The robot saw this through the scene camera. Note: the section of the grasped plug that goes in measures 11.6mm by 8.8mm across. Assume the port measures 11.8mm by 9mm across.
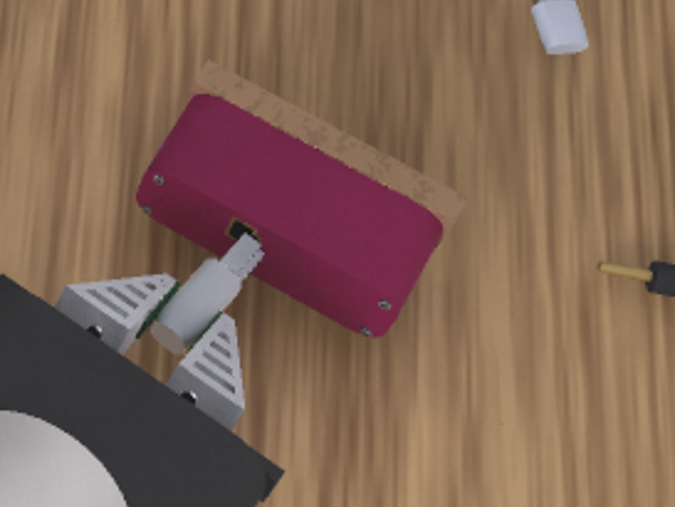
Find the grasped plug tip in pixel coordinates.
[250, 245]
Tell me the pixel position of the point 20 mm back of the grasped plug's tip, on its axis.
[213, 286]
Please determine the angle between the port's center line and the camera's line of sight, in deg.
63°
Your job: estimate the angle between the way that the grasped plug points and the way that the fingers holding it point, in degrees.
25°
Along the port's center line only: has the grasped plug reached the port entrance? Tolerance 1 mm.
Yes
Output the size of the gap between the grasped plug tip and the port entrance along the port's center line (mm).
0.7 mm
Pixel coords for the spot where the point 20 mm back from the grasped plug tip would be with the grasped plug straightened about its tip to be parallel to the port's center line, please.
[222, 292]
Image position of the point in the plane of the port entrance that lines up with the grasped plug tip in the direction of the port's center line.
[251, 243]
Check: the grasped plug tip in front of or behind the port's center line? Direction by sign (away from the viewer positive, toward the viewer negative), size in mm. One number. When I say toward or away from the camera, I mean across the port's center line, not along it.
3.9
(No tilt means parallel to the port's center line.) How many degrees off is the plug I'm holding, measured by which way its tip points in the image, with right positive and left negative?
10°
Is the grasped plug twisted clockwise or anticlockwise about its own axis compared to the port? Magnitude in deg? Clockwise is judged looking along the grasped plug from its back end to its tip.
Hard to tell from this view: somewhere between 7° clockwise and 26° anticlockwise. I'd look again from closer, or from another side.
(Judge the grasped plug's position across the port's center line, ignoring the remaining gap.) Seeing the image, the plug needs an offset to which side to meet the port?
The left
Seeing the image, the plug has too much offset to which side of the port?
The right
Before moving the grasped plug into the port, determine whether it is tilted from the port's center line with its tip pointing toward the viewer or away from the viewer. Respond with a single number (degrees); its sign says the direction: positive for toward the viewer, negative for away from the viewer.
0
